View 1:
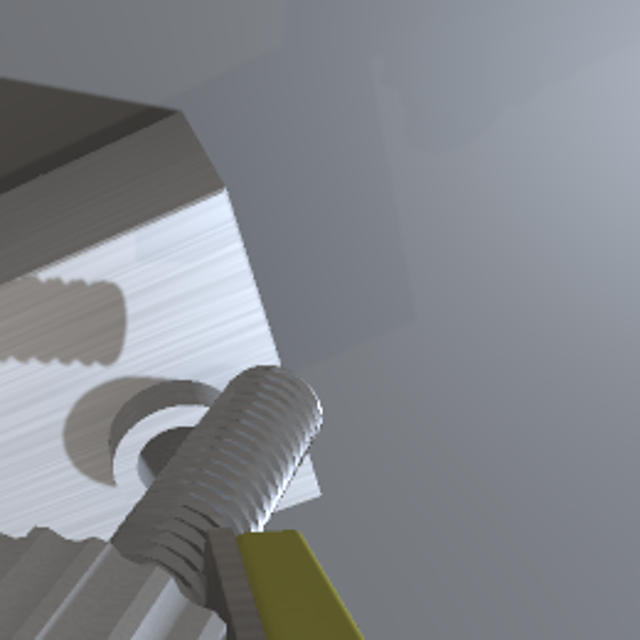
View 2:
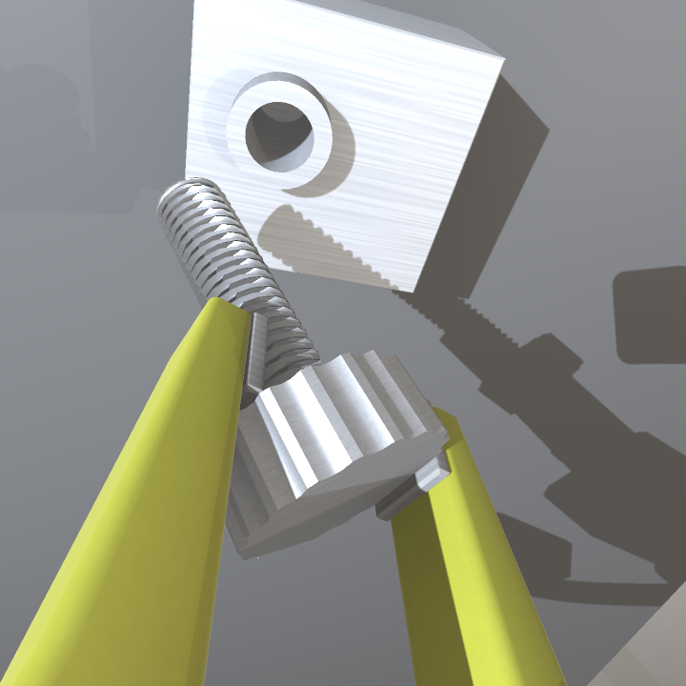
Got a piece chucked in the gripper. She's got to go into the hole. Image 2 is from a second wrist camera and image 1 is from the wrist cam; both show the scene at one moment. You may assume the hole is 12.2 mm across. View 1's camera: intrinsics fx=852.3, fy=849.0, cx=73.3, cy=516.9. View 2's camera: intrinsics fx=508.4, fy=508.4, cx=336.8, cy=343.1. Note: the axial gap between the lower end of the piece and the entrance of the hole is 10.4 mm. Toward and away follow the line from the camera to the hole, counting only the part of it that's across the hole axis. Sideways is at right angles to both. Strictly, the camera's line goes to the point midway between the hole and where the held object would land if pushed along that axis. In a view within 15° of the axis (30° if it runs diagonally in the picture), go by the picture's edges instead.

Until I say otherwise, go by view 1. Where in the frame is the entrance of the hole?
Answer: (181, 463)

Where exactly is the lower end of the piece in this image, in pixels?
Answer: (273, 408)

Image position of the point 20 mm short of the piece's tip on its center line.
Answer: (209, 504)

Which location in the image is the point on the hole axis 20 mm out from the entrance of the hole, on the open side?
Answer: (207, 562)

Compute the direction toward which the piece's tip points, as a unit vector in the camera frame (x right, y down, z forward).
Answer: [0.48, -0.57, 0.67]

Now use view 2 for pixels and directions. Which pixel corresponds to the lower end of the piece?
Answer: (190, 205)

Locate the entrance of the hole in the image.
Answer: (279, 138)

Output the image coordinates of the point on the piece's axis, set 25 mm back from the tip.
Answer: (249, 313)

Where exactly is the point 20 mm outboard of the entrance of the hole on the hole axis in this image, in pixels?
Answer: (275, 182)

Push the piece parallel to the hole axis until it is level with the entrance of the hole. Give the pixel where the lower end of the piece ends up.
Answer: (199, 181)

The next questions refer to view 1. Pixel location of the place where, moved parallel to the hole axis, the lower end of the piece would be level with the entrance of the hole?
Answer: (253, 364)

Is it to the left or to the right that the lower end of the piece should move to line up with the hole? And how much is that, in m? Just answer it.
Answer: 0.0129 m left

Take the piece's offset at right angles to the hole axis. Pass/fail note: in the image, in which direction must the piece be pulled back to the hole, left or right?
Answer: Left

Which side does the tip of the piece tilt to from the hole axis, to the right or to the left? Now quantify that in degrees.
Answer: 30 degrees right

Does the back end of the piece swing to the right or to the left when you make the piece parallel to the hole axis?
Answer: right

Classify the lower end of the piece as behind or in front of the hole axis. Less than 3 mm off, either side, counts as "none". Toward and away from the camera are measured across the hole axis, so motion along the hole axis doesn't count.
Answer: in front

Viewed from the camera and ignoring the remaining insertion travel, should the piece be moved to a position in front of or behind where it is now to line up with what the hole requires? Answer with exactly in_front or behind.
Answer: behind

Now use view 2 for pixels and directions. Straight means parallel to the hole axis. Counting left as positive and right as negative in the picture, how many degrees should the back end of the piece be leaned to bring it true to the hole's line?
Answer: 31°

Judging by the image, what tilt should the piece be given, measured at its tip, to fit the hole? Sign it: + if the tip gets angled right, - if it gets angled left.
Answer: 31°
